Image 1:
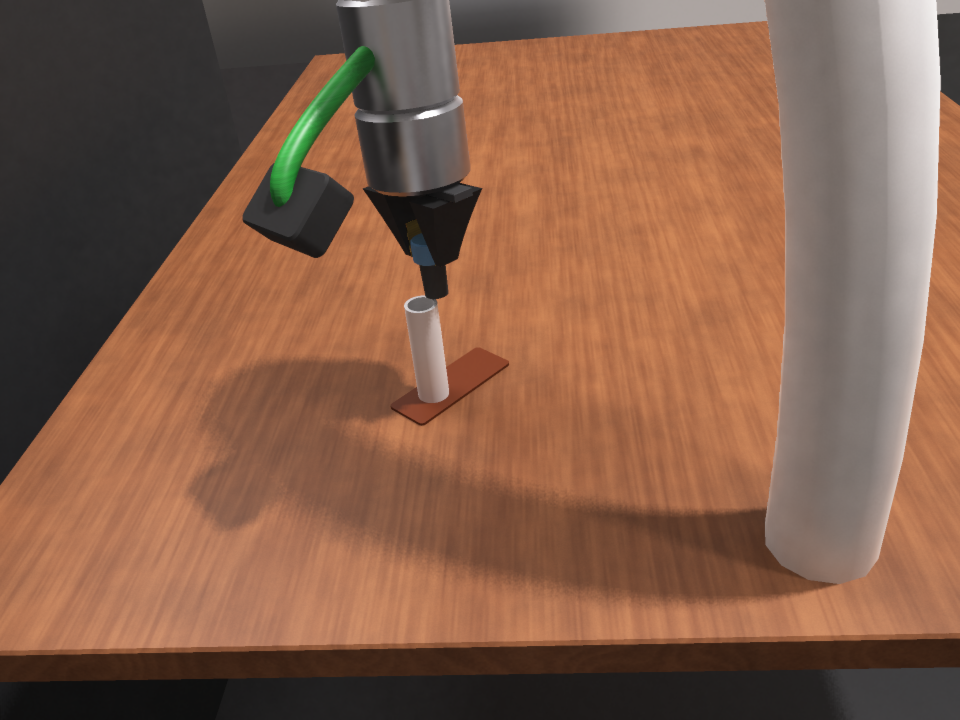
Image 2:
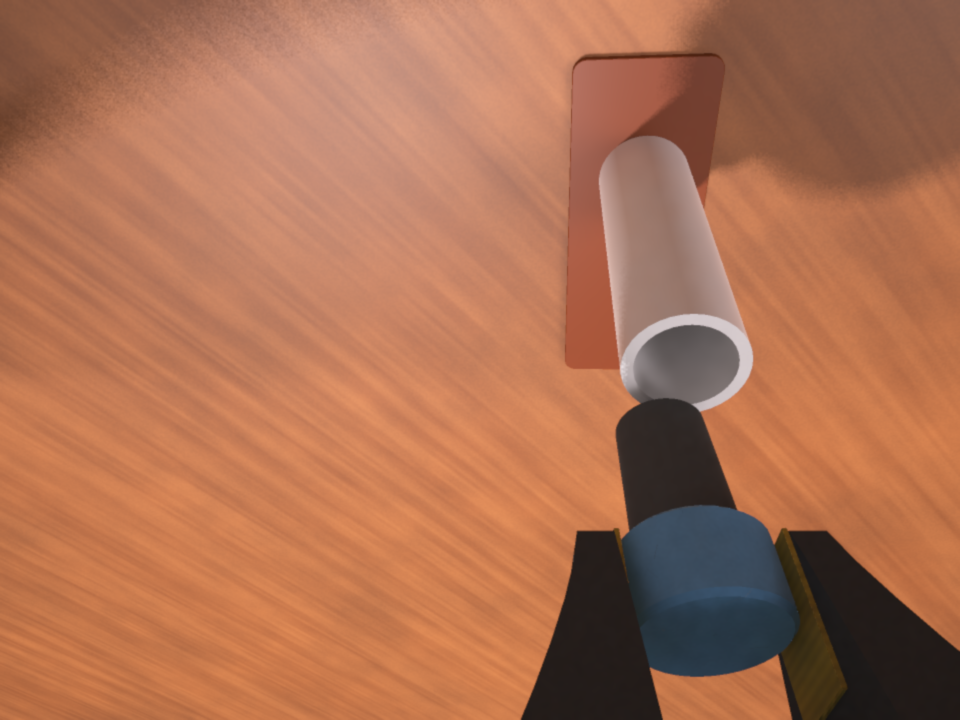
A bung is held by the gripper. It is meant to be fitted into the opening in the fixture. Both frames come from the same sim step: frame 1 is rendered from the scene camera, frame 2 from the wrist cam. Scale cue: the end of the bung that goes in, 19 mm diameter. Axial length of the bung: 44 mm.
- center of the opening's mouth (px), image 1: [420, 304]
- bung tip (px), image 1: [436, 293]
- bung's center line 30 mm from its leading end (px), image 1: [431, 256]
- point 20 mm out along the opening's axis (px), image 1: [417, 280]
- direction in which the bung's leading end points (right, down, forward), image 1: [0.11, 0.86, 0.50]
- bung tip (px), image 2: [659, 429]
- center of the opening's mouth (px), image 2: [685, 366]
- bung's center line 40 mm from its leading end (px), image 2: [706, 613]
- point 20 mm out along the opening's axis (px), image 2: [702, 440]
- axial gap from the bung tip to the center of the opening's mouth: 4 mm
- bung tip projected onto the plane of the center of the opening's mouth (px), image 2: [657, 416]
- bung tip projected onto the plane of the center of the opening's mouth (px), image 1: [437, 298]

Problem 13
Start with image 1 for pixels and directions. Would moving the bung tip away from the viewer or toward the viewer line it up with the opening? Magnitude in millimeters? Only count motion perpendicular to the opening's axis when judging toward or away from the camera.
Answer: toward, 5 mm

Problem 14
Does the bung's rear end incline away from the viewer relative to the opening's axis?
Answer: yes

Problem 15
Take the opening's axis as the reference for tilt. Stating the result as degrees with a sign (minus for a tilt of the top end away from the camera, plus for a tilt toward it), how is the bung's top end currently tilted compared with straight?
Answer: -5°

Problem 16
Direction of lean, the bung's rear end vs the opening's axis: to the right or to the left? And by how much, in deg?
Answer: left, 1°

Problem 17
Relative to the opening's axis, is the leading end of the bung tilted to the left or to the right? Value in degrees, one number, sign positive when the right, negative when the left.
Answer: 1

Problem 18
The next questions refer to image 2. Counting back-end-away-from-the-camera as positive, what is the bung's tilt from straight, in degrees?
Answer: 3 degrees

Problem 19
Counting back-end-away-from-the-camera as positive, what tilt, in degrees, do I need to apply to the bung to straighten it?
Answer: -3 degrees

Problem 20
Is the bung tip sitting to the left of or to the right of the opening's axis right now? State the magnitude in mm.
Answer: left, 7 mm
